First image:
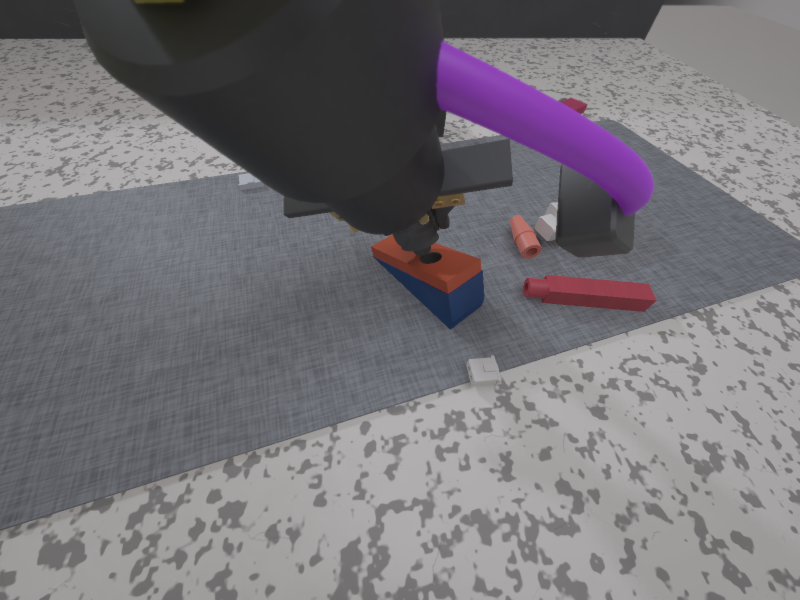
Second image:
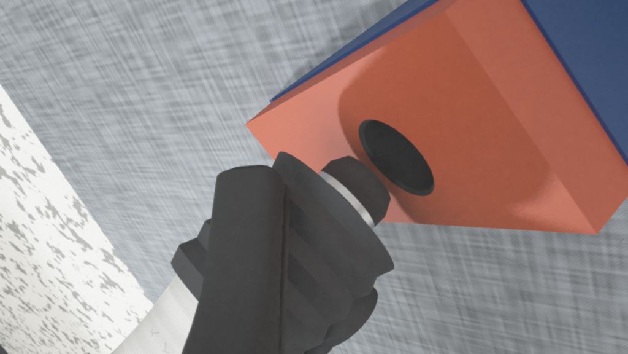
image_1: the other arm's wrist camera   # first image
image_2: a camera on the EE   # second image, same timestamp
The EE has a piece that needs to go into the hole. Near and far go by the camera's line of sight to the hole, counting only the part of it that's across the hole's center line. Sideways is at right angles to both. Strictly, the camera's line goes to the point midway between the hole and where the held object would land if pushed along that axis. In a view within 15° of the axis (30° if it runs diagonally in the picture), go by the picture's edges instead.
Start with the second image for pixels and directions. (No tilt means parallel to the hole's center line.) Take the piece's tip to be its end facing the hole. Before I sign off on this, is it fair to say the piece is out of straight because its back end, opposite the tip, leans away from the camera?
Yes
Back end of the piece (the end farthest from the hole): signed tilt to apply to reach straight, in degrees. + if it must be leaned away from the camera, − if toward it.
-7°
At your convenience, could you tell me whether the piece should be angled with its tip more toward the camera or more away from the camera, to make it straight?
Away
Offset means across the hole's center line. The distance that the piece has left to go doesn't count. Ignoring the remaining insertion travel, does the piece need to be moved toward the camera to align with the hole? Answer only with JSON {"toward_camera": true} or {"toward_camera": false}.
{"toward_camera": true}
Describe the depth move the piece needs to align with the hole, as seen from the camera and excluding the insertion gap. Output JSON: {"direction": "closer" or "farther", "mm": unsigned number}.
{"direction": "closer", "mm": 6}
